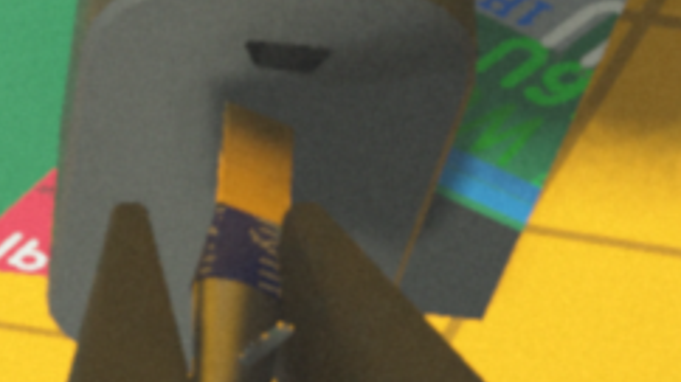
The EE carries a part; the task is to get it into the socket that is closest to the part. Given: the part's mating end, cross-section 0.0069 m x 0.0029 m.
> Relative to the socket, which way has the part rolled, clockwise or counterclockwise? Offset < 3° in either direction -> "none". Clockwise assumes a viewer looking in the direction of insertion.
Clockwise

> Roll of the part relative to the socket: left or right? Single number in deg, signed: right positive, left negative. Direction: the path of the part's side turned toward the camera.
+22

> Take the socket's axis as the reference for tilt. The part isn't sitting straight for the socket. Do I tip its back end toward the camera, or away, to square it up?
Toward

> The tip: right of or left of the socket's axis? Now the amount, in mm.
Left, 2.8 mm

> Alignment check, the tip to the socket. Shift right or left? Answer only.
Right

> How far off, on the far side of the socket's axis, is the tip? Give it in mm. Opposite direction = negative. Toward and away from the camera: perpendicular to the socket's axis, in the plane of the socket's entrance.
+3.5

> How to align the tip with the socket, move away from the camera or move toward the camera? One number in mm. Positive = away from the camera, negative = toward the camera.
-3.5

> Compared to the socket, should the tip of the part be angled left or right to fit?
Left.

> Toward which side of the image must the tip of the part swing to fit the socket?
Left
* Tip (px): [253, 121]
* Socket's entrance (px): [286, 57]
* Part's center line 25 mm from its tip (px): [233, 362]
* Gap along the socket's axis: 4.6 mm
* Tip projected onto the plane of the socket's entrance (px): [254, 82]
